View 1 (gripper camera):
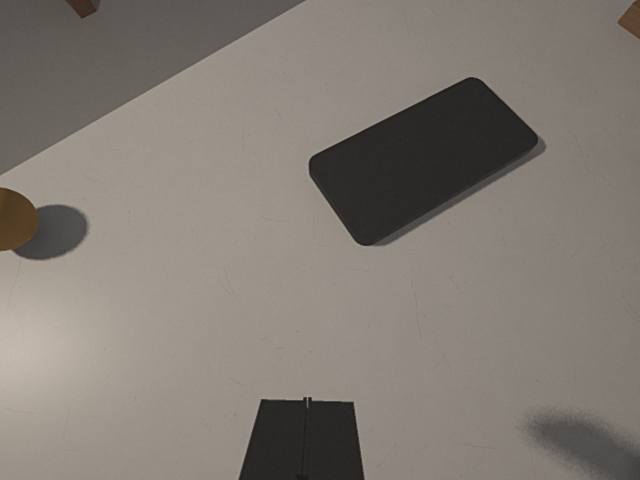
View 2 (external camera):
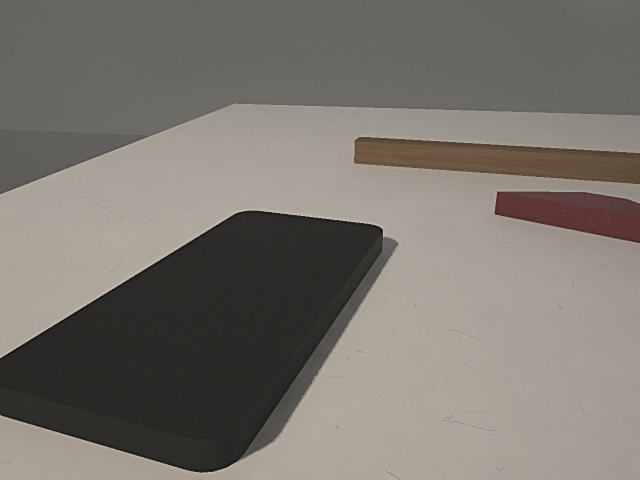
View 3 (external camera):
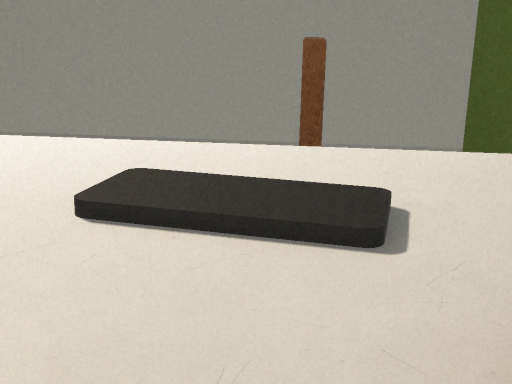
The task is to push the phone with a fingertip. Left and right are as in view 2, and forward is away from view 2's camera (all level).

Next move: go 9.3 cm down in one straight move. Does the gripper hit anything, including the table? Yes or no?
No
